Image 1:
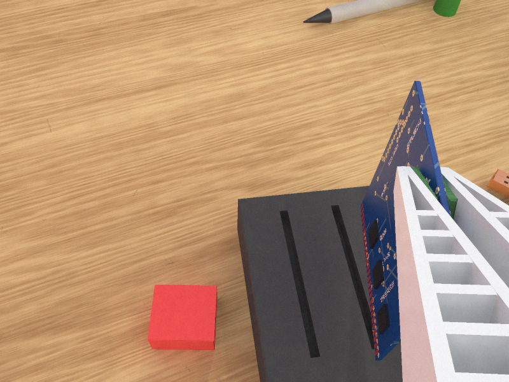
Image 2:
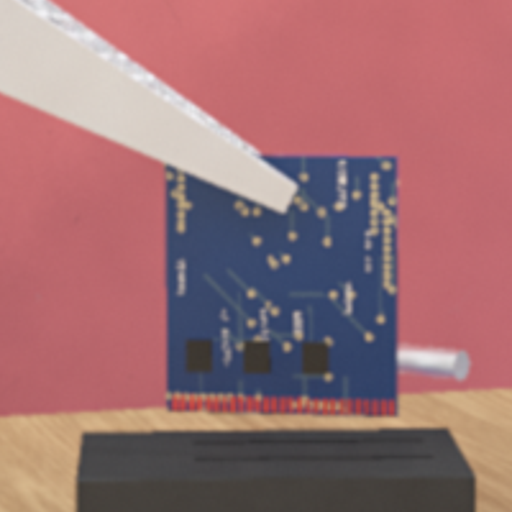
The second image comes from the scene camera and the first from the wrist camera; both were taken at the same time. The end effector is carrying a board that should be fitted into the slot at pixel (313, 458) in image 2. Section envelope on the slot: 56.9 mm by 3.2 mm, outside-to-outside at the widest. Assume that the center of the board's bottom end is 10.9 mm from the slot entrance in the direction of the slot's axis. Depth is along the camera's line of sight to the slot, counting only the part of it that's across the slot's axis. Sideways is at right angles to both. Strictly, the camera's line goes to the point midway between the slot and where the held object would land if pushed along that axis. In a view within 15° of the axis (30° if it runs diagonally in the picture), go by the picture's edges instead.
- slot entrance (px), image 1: x=353, y=270
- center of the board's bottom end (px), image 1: x=369, y=276
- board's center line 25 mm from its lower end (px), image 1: x=390, y=241
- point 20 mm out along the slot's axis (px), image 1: x=367, y=244
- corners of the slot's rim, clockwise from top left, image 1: x=330, y=205, x=338, y=204, x=381, y=347, x=372, y=349
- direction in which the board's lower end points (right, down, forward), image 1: [-0.04, 0.56, 0.83]
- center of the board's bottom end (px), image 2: x=281, y=414
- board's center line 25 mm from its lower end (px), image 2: x=281, y=310
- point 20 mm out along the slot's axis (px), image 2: x=313, y=375
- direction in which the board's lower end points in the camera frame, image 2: [0.01, 0.99, 0.11]
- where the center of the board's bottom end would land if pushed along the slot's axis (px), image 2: x=282, y=459
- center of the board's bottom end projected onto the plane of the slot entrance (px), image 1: x=361, y=289

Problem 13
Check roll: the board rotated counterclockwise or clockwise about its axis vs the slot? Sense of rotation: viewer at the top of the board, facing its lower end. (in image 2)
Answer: clockwise

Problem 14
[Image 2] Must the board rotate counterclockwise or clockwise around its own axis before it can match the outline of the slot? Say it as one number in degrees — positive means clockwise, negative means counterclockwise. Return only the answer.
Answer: -11

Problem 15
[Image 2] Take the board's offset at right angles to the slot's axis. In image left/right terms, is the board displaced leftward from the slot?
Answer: Yes

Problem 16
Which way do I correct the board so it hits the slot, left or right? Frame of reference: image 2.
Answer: right

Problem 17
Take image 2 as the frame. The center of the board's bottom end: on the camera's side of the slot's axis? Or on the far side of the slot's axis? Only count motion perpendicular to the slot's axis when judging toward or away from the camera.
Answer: camera's side

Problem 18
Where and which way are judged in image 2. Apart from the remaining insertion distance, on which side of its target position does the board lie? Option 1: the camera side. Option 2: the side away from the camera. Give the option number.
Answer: 1
